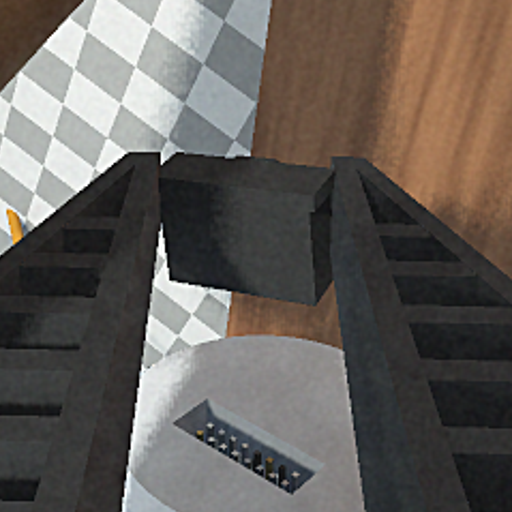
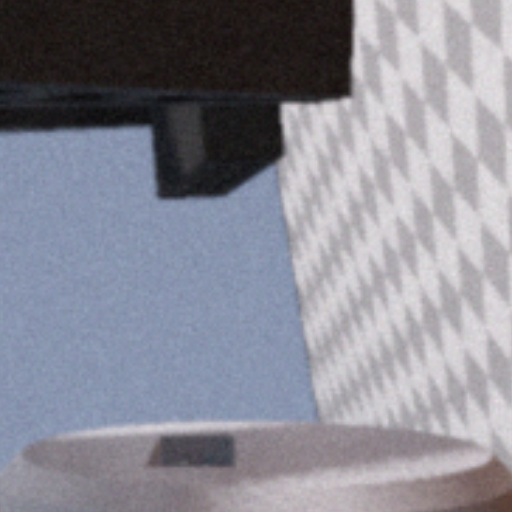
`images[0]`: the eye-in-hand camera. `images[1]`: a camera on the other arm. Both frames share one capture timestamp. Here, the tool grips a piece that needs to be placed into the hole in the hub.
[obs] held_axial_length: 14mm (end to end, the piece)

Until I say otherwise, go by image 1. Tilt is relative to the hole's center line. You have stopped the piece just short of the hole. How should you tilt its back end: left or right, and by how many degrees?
Right, 7°
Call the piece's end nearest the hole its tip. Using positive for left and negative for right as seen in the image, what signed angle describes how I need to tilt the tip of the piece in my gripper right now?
7°
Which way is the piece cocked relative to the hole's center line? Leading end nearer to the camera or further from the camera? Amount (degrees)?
1° further
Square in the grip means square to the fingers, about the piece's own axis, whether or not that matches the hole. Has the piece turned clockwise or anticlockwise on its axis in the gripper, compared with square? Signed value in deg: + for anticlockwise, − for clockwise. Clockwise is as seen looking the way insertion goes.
-25
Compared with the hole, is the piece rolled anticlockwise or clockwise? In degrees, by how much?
15° anticlockwise
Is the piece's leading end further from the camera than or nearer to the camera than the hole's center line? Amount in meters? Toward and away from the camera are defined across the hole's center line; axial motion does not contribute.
0.0025 m further
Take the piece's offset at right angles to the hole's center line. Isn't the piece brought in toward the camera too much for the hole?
No
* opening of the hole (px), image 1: [246, 443]
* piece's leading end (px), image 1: [251, 280]
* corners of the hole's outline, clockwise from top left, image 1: [171, 423], [207, 398], [325, 464], [291, 494]
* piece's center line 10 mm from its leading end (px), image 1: [244, 206]
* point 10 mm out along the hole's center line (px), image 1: [248, 378]
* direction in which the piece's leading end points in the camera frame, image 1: [0.10, 0.91, 0.40]
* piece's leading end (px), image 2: [216, 181]
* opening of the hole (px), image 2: [194, 449]
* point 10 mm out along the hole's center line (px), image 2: [193, 331]
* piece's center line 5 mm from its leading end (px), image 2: [211, 120]
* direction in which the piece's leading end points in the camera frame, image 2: [0.08, 0.99, 0.09]
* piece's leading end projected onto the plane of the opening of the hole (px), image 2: [217, 446]
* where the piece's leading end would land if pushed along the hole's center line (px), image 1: [246, 430]
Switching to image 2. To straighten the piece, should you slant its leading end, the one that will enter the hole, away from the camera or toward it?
away
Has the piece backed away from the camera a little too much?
Yes
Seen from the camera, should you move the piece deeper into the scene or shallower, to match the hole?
Shallower
